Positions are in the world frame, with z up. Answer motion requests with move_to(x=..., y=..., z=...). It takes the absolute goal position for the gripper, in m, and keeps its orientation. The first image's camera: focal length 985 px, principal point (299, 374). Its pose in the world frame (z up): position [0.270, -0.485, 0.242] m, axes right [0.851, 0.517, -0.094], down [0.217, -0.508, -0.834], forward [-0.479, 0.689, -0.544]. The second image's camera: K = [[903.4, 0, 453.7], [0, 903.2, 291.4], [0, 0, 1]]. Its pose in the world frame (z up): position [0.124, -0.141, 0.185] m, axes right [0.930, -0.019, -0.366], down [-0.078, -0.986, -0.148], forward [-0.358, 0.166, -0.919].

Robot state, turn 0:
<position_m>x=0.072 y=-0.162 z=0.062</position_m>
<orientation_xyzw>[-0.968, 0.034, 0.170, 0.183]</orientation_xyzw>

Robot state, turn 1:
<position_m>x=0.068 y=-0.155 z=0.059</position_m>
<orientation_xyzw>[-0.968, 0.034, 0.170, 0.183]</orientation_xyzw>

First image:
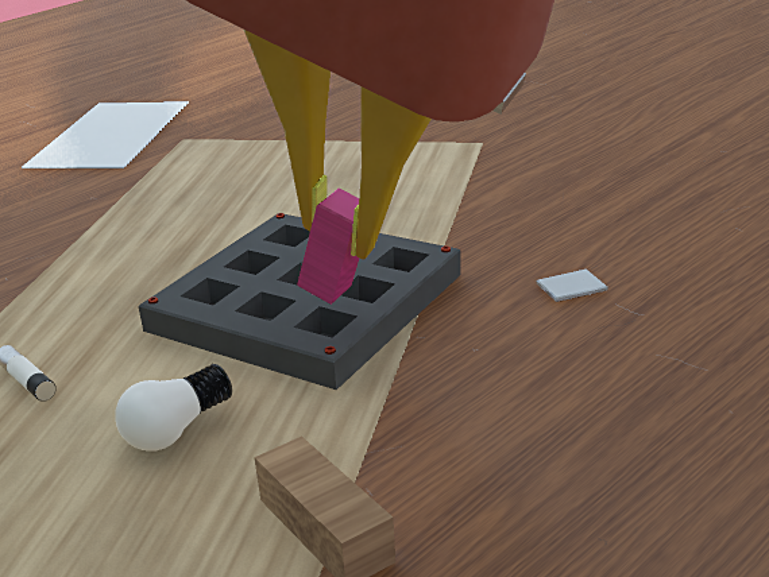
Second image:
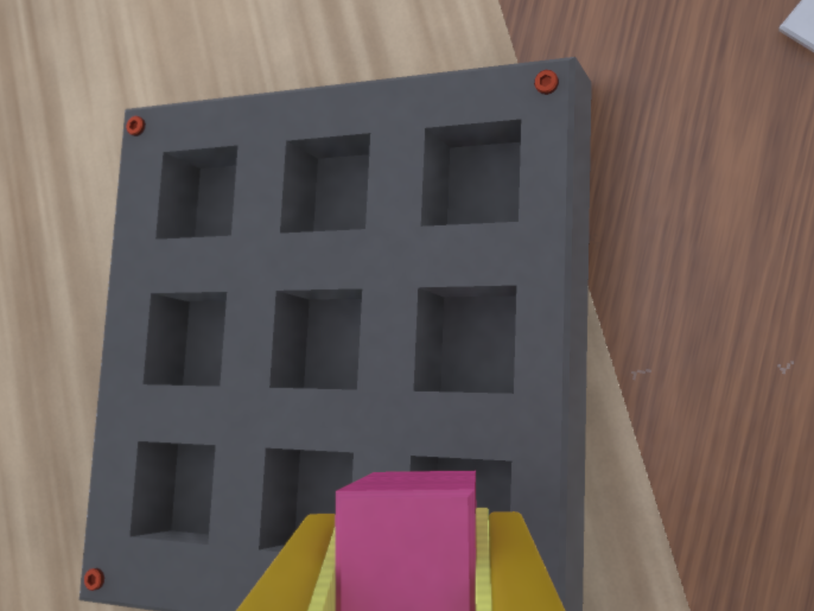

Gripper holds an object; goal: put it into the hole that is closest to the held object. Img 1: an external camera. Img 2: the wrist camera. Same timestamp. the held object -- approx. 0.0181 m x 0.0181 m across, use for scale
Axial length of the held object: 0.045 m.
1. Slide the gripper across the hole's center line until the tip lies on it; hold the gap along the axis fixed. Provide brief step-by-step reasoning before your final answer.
Now at x=0.068 y=-0.155 z=0.059
Move by x=-0.001 y=0.000 z=0.000
x: 0.068 - 0.001 = 0.067
y: -0.155 + 0.000 = -0.155
z: 0.059 + 0.000 = 0.059
Answer: move_to(x=0.067, y=-0.155, z=0.059)

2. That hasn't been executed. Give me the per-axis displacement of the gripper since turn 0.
x=-0.004 y=0.007 z=-0.003

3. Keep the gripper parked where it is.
move_to(x=0.068, y=-0.155, z=0.059)
